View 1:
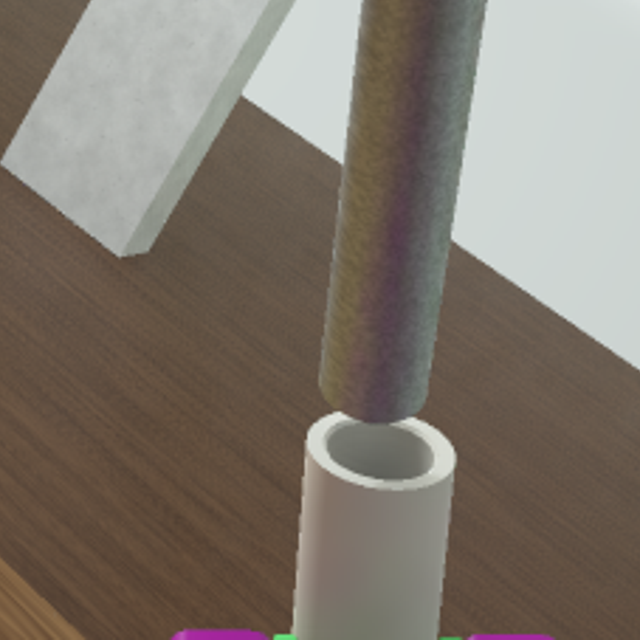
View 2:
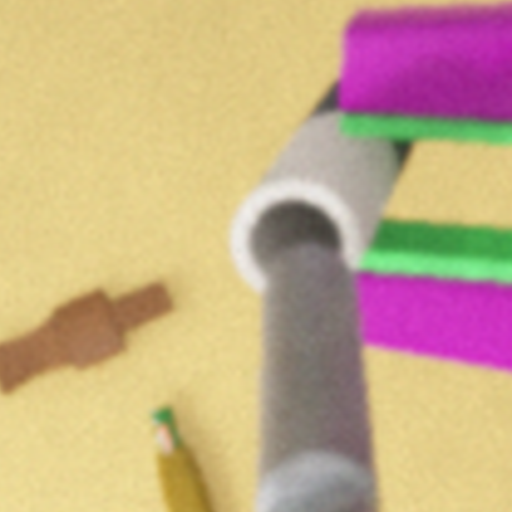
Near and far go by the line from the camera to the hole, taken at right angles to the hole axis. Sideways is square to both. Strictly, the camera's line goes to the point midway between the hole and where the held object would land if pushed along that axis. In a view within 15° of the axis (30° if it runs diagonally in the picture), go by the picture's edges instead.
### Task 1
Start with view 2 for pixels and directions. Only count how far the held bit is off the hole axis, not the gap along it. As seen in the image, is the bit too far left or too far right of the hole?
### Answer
Too far right
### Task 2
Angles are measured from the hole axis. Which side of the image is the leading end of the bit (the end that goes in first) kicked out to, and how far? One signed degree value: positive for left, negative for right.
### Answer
10°
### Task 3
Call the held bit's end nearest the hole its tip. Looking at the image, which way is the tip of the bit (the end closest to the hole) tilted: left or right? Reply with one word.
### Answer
left
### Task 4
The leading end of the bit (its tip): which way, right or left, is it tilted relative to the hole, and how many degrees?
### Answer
Left, 10°
